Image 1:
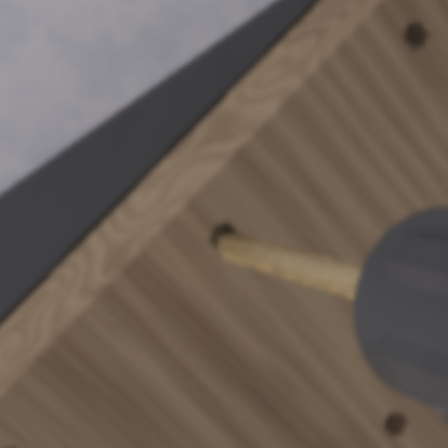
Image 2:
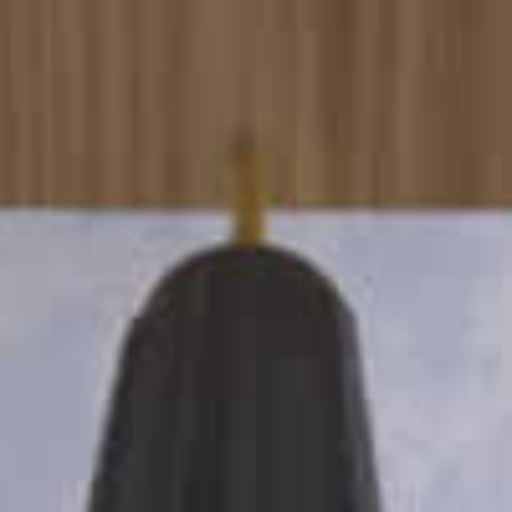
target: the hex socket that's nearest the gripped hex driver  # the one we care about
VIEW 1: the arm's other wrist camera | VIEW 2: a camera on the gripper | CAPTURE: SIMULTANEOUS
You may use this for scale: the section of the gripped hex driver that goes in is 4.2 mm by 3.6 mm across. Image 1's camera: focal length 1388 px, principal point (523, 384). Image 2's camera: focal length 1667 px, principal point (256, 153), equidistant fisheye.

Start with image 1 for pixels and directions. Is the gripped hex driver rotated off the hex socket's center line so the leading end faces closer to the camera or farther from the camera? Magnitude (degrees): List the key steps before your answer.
If it were straight, the gripped hex driver would be seen about 27° from end-on
It's seen about 19° from end-on
Its tail end leans 27 - 19 = 8° closer to the camera, so its leading end points farther from the camera
Final answer: farther, 8°
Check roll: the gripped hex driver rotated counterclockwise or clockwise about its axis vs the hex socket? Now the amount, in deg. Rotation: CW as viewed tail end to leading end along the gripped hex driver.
Can't tell exactly from this view: probably between 24° clockwise and 6° counterclockwise. A closer look or another angle would help.
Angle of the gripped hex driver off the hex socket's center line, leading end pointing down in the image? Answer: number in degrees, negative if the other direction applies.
2
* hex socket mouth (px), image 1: (225, 237)
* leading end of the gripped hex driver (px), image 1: (229, 246)
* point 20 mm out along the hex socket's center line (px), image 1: (287, 259)
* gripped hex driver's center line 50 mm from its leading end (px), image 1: (366, 284)
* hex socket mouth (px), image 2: (247, 153)
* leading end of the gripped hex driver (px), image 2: (252, 149)
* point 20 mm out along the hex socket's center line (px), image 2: (239, 176)
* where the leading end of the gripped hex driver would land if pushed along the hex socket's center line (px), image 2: (252, 148)
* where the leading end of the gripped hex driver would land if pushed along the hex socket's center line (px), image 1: (225, 244)
